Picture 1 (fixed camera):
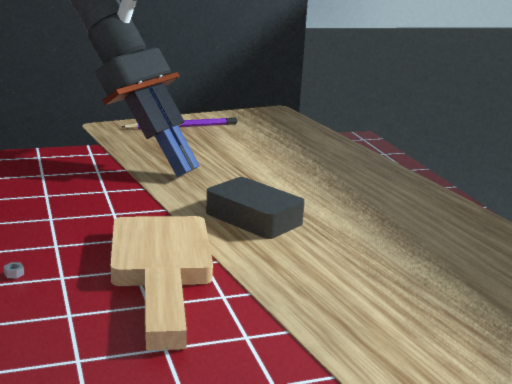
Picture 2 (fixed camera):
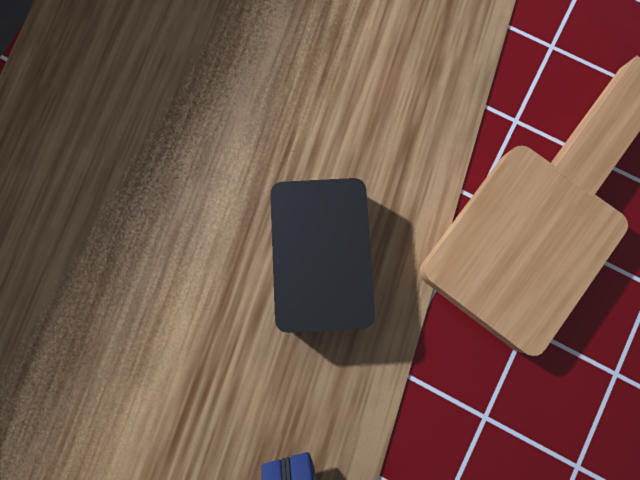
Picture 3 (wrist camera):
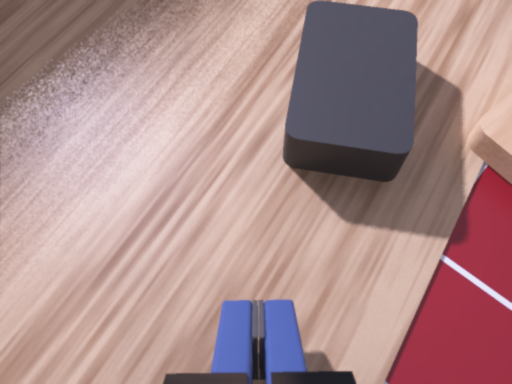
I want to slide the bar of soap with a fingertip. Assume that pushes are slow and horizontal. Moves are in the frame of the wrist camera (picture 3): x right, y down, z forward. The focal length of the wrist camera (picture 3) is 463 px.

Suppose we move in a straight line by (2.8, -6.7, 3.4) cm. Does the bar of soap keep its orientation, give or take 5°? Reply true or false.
true
